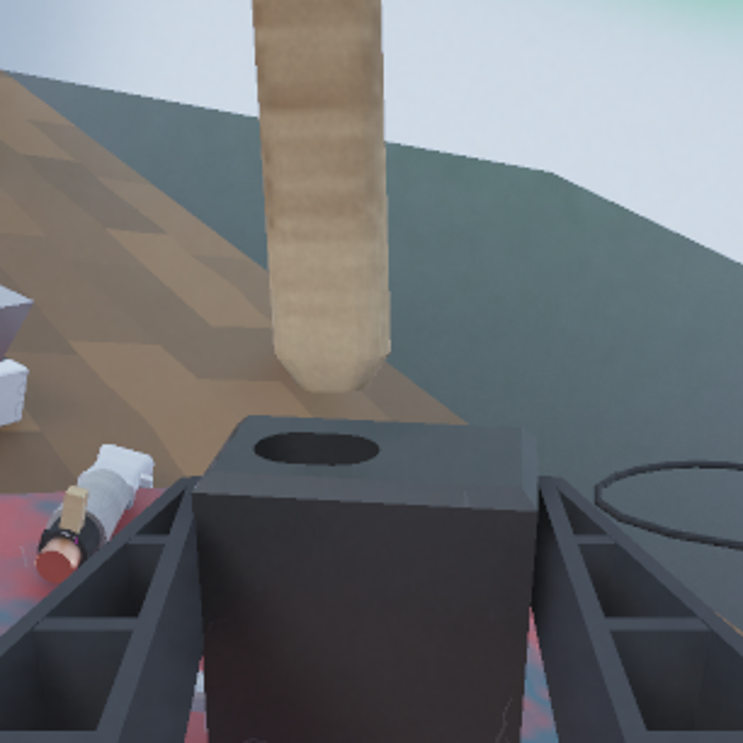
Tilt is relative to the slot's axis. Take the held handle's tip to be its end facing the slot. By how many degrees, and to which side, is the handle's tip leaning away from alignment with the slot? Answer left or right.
2.1 degrees, right
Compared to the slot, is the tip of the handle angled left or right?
Right.
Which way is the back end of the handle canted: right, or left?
It's canted left.
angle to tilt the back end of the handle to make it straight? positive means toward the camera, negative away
+3.3°
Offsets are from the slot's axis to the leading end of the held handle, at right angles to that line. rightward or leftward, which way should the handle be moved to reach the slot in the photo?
leftward
